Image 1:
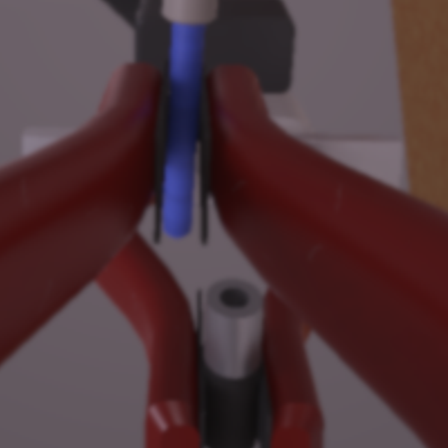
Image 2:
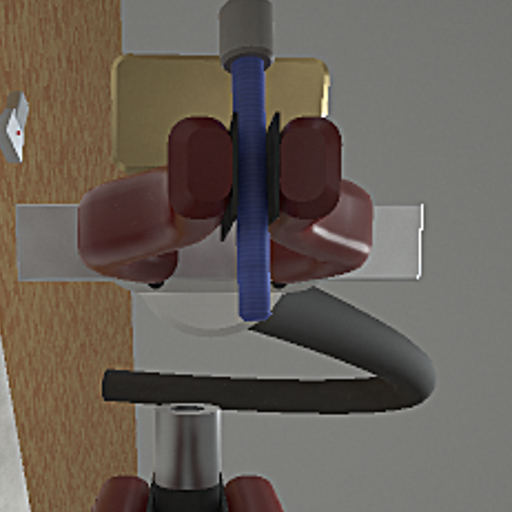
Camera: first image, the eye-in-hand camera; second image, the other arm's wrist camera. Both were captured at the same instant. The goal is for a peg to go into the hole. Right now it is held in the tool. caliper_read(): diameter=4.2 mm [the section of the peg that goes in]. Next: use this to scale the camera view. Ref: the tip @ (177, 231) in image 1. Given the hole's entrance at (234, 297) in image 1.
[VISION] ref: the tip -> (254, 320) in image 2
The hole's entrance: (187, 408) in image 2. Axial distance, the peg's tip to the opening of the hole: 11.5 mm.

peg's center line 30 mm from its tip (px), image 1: (188, 39)
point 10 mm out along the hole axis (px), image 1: (236, 236)
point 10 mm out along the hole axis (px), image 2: (187, 332)
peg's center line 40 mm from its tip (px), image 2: (246, 10)
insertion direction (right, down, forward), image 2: [0.00, 0.99, 0.12]
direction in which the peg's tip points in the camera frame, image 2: [0.03, 1.00, 0.03]
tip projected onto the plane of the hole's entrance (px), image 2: (253, 406)
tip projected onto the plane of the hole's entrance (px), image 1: (175, 302)

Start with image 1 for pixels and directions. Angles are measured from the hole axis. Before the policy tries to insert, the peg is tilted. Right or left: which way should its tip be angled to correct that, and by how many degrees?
Right, 2 degrees

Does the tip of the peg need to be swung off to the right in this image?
Yes.

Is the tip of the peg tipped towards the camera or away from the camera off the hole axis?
away

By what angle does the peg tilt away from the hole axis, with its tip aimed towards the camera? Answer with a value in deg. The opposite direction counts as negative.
-6

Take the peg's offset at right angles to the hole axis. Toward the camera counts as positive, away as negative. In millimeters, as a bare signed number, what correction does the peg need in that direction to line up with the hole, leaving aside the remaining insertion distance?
-1.8

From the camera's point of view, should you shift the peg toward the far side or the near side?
The far side
